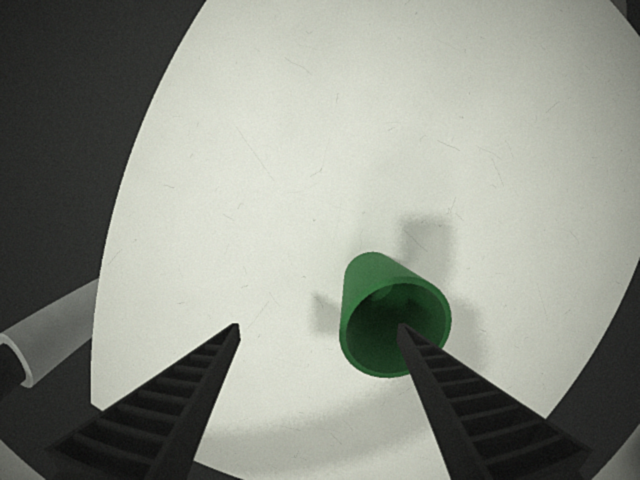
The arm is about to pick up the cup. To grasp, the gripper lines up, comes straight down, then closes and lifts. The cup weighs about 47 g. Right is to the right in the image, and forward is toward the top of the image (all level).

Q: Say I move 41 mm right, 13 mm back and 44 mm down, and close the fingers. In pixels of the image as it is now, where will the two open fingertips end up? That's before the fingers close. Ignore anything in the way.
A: [330, 316] and [441, 312]

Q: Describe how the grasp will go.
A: It's held firmly, and lifts cleanly.

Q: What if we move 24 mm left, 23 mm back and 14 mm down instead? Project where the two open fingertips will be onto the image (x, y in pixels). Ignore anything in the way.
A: [207, 353] and [339, 359]

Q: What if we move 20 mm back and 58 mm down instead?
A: [264, 316] and [373, 316]

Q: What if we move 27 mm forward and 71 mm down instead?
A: [264, 238] and [373, 238]

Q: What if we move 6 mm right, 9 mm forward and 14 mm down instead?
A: [257, 301] and [404, 301]

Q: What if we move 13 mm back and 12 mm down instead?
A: [248, 343] and [389, 343]

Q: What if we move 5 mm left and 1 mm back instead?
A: [230, 332] and [386, 334]

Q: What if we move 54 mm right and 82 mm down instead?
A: [347, 274] and [441, 272]

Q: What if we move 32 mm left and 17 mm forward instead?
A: [169, 294] and [324, 299]
